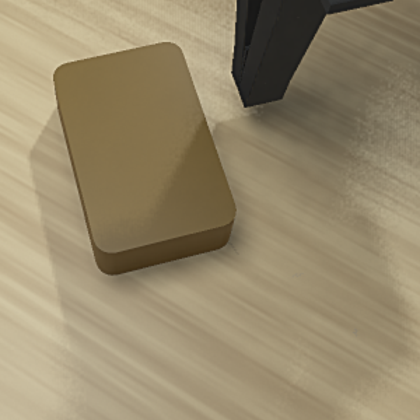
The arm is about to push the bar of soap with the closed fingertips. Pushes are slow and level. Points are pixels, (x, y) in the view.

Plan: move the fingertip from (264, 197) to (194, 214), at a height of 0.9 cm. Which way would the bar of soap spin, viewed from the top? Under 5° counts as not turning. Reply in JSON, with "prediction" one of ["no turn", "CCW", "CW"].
{"prediction": "CW"}
